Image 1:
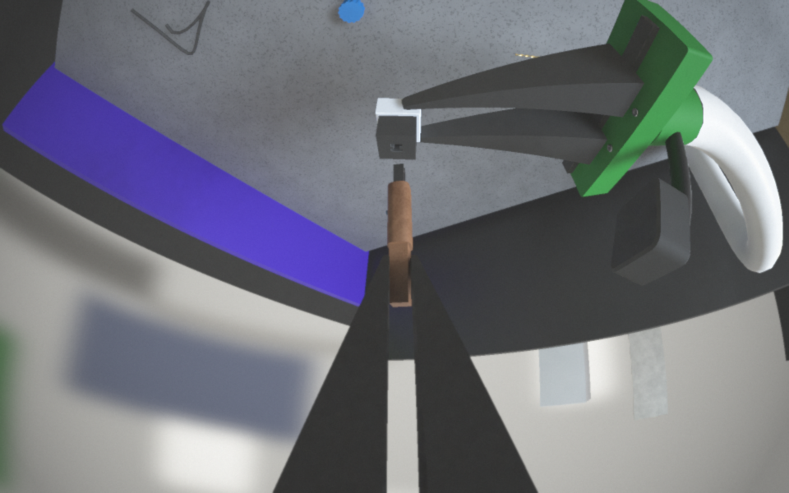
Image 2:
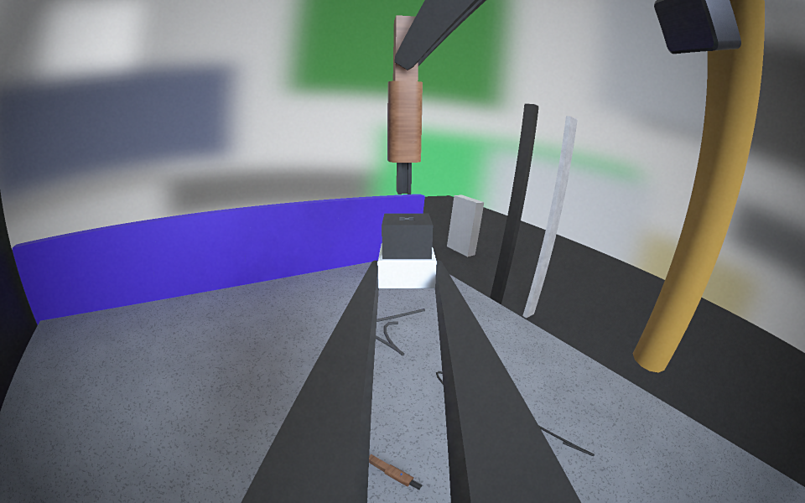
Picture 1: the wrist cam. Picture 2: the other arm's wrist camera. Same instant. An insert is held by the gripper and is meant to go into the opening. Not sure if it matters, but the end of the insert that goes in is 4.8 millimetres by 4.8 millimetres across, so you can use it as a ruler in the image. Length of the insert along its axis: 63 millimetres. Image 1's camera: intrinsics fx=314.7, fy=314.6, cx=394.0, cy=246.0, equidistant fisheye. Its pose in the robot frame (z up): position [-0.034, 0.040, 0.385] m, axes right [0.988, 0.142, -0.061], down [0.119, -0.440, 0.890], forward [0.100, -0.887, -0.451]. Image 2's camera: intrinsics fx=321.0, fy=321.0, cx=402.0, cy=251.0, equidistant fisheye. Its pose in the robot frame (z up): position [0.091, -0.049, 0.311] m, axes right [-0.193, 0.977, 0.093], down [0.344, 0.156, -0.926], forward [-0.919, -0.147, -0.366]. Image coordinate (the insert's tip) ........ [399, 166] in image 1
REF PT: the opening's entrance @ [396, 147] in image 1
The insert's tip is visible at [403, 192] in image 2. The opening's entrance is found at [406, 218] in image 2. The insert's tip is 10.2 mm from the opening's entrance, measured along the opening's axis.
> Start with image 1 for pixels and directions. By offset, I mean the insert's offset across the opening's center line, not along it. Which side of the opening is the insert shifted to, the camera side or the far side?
The far side, 1.0 mm.

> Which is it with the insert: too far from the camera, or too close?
Too far from the camera, 1.0 mm.

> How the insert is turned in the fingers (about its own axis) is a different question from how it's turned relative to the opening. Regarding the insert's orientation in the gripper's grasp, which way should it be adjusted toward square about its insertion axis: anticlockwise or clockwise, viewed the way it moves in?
Clockwise

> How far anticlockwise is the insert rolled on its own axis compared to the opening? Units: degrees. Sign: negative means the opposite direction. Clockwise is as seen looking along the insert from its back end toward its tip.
8

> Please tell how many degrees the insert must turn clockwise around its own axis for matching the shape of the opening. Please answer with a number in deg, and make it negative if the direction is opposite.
8

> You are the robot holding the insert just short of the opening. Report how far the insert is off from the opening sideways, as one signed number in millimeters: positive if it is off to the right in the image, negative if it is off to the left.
+2.2 mm

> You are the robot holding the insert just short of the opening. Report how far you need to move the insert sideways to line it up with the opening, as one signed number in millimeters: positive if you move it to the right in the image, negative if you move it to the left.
-2.2 mm

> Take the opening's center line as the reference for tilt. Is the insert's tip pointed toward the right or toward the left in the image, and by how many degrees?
Toward the left, 5°

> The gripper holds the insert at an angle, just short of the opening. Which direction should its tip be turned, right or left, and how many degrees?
Right, 5 degrees

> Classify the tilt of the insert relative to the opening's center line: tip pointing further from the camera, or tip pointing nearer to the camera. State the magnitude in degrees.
Further, 1°
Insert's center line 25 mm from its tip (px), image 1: [399, 214]
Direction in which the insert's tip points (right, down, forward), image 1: [0.00, -0.92, 0.38]
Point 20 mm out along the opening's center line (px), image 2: [407, 165]
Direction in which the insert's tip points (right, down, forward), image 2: [-0.01, 0.91, 0.42]
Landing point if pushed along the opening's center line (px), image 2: [403, 220]
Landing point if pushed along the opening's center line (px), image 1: [400, 149]

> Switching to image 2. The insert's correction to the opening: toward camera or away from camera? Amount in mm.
Away from camera, 2.1 mm.

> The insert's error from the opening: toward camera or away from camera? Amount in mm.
Toward camera, 2.1 mm.
